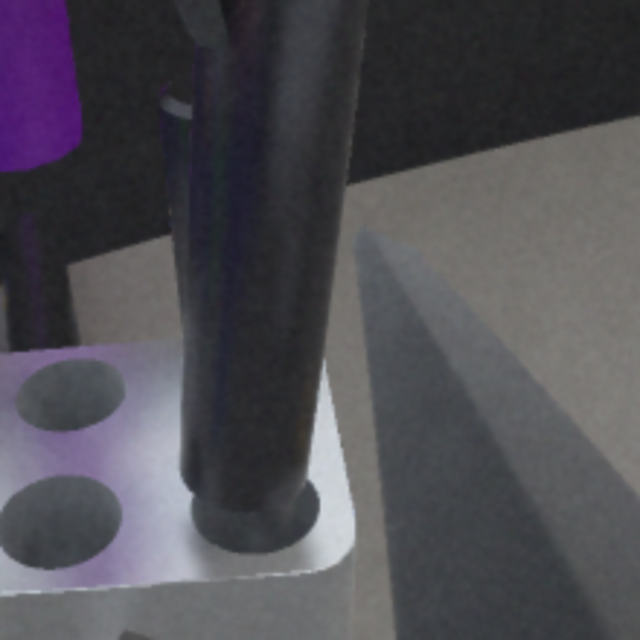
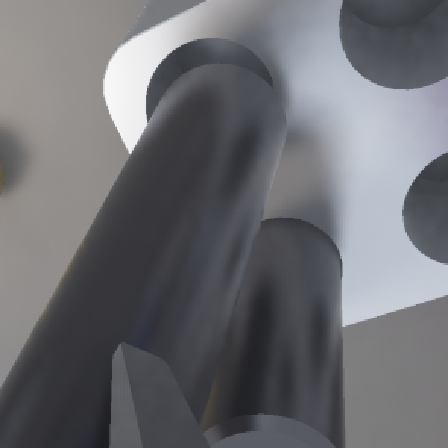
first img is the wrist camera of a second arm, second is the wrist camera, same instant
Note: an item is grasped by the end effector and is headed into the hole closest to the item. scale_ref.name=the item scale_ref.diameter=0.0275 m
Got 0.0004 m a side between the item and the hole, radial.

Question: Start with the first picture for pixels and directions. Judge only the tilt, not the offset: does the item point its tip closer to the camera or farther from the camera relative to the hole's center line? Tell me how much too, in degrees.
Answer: closer, 3°
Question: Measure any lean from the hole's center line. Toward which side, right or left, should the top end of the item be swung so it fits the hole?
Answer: left
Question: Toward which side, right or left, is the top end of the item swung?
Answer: right
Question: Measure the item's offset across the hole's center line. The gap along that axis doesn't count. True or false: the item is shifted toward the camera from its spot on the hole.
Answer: False
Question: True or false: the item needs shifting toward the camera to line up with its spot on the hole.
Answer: True
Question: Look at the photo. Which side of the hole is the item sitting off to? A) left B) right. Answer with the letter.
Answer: A
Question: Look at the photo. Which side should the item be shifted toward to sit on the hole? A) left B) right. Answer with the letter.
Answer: B
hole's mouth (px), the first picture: [255, 505]
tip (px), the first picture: [243, 475]
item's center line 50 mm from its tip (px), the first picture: [260, 272]
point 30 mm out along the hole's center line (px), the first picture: [249, 400]
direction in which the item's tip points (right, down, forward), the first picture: [-0.06, 0.77, 0.63]
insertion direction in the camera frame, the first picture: [0.05, 0.74, 0.68]
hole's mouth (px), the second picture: [209, 106]
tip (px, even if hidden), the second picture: [221, 124]
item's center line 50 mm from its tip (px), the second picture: [169, 247]
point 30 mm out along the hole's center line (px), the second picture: [194, 156]
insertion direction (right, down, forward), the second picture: [0.21, -0.59, 0.78]
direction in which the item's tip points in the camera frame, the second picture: [0.29, -0.65, 0.70]
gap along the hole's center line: 7 mm
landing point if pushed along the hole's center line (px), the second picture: [224, 114]
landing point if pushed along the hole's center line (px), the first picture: [244, 496]
